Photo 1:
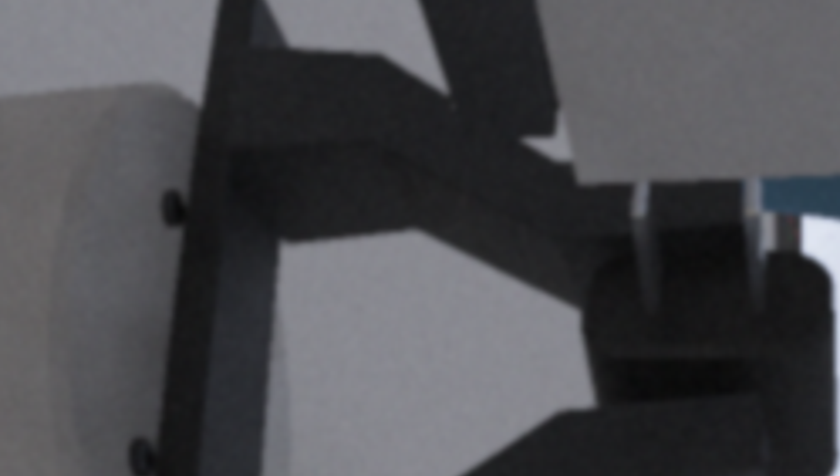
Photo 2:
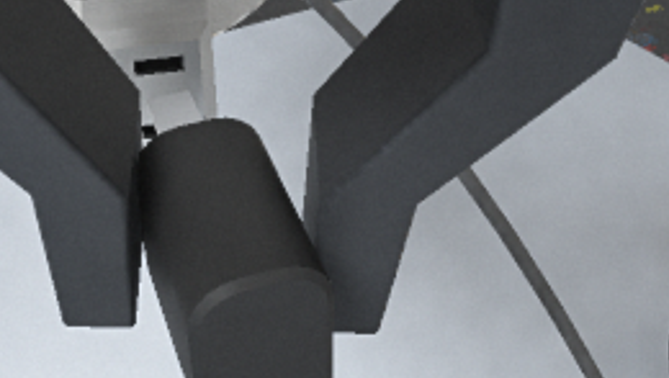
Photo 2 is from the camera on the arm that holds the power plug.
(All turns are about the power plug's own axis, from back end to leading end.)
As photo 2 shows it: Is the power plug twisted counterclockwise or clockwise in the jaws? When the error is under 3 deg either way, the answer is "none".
Counterclockwise
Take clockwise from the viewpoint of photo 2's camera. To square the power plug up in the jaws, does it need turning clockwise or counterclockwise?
Clockwise
